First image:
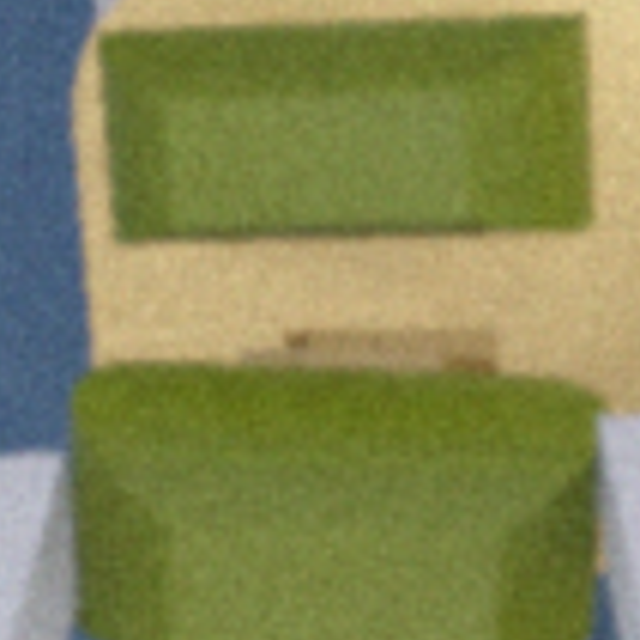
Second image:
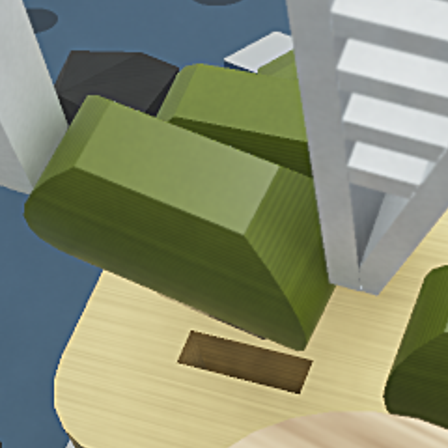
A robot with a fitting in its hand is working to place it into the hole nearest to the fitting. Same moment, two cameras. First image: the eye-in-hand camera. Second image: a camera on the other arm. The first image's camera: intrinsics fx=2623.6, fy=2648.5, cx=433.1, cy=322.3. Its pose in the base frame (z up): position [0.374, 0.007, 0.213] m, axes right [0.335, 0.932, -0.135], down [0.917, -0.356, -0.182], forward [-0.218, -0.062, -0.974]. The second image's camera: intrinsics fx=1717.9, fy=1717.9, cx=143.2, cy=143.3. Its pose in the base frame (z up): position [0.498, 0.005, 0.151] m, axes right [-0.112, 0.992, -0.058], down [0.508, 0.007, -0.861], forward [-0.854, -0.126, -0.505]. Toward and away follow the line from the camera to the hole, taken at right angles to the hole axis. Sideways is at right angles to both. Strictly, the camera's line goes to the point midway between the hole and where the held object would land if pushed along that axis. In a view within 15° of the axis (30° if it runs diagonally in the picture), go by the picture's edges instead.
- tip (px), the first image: (340, 369)
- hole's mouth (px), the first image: (391, 360)
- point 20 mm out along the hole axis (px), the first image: (349, 433)
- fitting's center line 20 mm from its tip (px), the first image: (337, 481)
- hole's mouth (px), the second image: (244, 361)
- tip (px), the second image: (216, 307)
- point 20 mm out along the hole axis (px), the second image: (210, 272)
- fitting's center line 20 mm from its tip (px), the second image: (196, 236)
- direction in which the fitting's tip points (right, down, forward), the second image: [0.15, 0.46, 0.87]
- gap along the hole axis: 9 mm
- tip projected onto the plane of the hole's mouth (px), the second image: (231, 345)
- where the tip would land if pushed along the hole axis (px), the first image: (359, 339)

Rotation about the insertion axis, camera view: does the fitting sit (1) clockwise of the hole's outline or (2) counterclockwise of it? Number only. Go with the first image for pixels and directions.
1

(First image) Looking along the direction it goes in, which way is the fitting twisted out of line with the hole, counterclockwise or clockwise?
It's twisted 6.1° clockwise out of line.

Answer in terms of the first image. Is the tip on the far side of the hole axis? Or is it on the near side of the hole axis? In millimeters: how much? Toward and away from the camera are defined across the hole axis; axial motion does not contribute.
0 mm

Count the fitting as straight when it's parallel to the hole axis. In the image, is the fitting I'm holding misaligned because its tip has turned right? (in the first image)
No

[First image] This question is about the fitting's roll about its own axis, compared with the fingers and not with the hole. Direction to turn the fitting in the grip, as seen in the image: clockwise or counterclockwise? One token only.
counterclockwise

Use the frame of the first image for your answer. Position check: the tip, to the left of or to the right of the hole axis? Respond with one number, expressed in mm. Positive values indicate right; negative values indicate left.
-3

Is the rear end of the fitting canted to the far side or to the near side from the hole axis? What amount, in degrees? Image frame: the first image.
1.3° to the far side

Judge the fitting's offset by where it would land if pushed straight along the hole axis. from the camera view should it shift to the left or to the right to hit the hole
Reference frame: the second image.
to the right

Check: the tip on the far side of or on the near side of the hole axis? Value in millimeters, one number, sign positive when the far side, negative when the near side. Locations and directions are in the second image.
3
